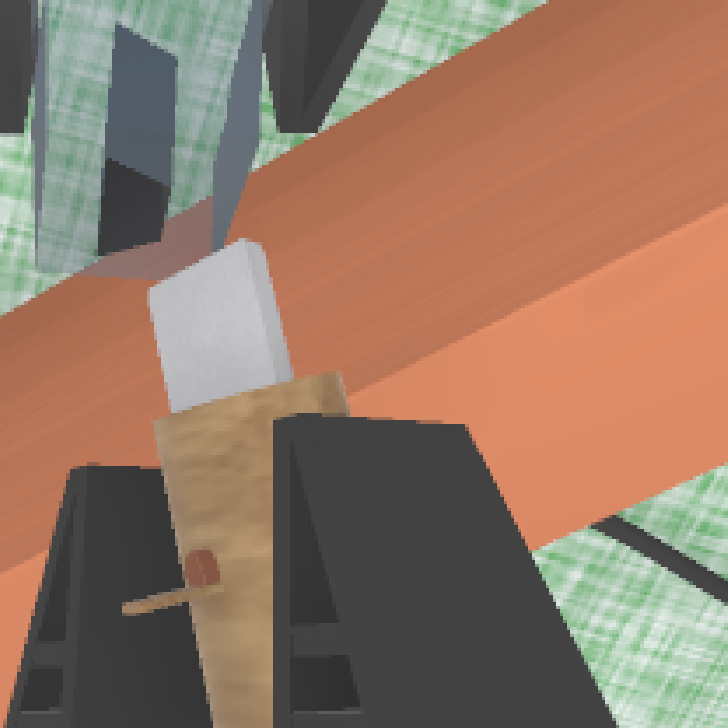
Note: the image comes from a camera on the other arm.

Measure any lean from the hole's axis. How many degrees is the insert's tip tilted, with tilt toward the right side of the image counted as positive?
-15°

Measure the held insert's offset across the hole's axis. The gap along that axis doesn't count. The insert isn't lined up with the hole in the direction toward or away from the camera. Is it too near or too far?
Too far

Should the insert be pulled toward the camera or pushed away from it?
pulled

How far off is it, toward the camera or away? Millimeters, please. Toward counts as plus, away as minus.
-5.8 mm

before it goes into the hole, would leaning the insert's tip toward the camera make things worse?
yes

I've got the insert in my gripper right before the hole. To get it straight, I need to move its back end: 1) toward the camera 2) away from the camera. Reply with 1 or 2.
1

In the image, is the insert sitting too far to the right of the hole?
Yes
